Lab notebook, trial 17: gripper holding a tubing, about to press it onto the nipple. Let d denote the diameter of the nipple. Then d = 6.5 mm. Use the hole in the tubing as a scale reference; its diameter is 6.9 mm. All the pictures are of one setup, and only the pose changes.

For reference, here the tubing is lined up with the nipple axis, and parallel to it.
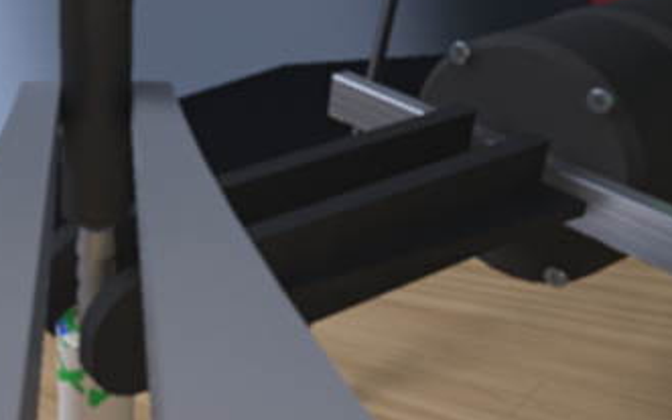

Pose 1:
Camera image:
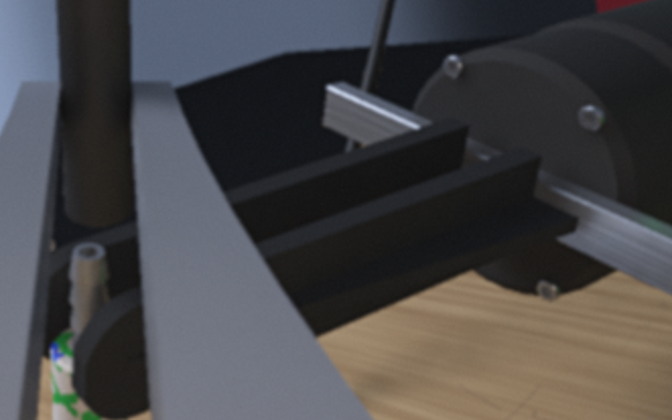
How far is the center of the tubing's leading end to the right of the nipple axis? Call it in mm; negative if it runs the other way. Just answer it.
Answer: 1.7
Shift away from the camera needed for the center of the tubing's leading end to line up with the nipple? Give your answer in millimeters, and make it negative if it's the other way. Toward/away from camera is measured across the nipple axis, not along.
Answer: -1.4
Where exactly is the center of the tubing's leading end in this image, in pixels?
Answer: [99, 209]
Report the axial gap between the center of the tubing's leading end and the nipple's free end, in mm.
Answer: 7.1 mm

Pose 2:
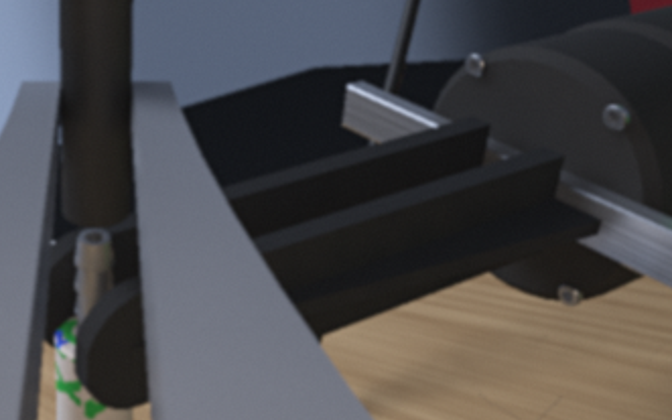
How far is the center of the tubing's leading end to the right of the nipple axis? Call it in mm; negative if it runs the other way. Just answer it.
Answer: 0.3
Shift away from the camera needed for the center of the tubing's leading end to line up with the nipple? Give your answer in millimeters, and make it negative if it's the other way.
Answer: -1.1
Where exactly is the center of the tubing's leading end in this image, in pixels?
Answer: [96, 211]
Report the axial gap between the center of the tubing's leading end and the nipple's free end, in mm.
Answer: 4.0 mm

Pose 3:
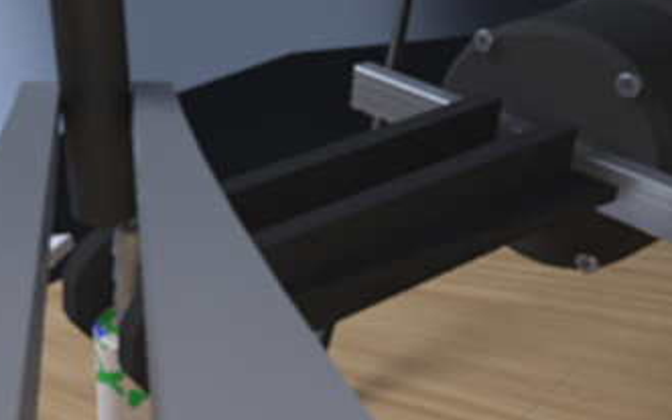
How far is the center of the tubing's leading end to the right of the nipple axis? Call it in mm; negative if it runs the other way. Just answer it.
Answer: -4.0
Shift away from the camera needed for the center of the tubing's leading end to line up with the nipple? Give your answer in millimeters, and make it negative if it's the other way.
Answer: -0.3
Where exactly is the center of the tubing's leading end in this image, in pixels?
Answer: [106, 210]
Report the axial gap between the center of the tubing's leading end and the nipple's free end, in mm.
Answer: 2.9 mm

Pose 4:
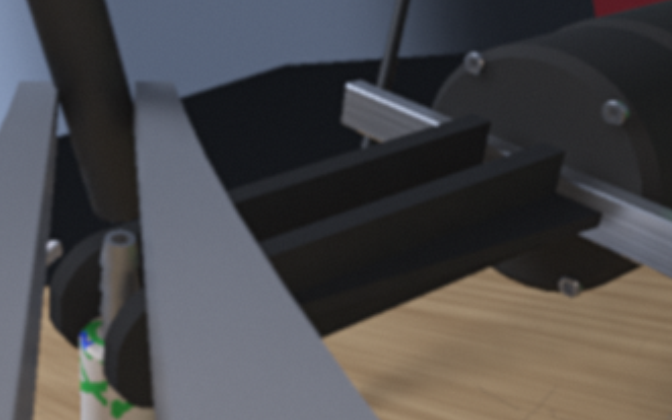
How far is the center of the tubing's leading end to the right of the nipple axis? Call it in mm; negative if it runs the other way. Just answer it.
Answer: 0.8
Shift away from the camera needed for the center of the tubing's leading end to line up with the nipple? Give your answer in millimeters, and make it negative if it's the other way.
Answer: -2.5
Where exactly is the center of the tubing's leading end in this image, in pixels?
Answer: [125, 200]
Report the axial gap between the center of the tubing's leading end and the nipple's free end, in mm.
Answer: 5.6 mm

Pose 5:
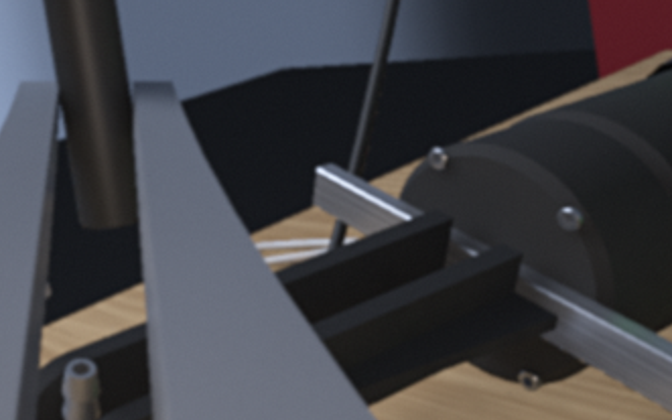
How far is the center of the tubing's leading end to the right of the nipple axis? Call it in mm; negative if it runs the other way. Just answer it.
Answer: 5.5
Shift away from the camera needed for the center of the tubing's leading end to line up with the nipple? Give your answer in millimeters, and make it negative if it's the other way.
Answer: 1.0
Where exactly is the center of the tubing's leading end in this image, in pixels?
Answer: [114, 218]
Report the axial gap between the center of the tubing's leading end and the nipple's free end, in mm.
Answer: 29.8 mm

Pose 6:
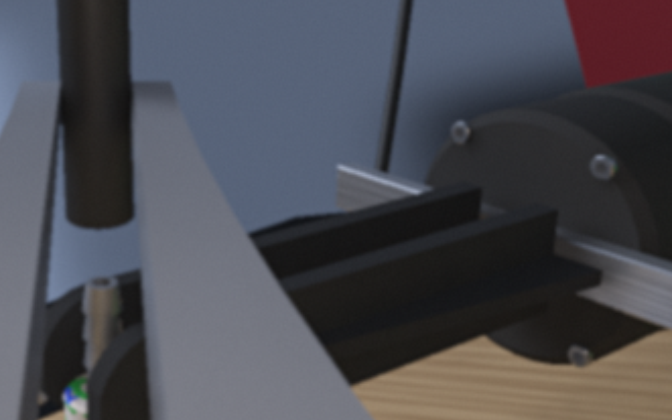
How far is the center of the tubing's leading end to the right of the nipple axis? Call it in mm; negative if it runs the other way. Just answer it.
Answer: 0.0
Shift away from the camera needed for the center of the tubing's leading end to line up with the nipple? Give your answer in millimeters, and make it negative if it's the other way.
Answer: -0.1
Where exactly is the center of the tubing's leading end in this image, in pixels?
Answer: [100, 217]
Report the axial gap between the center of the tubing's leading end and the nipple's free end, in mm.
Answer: 10.9 mm

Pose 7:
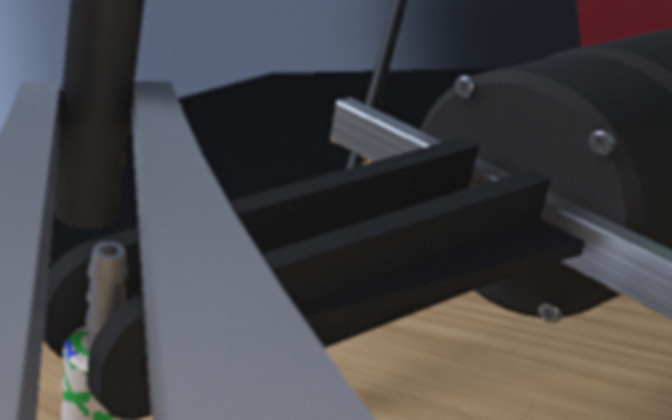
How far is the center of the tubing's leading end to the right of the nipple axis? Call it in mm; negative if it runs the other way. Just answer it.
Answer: -4.4
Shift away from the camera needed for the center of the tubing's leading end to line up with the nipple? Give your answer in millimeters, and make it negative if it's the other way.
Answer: -0.1
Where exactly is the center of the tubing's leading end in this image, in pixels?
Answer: [84, 211]
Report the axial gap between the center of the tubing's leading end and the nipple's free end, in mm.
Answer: 7.0 mm
